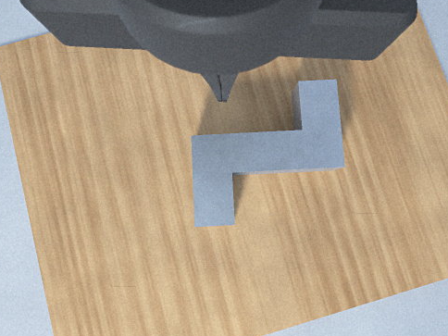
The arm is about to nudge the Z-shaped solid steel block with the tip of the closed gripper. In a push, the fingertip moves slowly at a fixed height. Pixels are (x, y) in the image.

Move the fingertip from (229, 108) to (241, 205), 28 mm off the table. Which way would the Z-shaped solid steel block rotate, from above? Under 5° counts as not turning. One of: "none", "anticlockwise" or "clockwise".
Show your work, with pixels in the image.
In the image, it goes mostly down.
The center of mass is at (265, 153).
The push's line passes left of the center of mass.
Pushing down, left of the center of mass, turns it counterclockwise.
Answer: anticlockwise
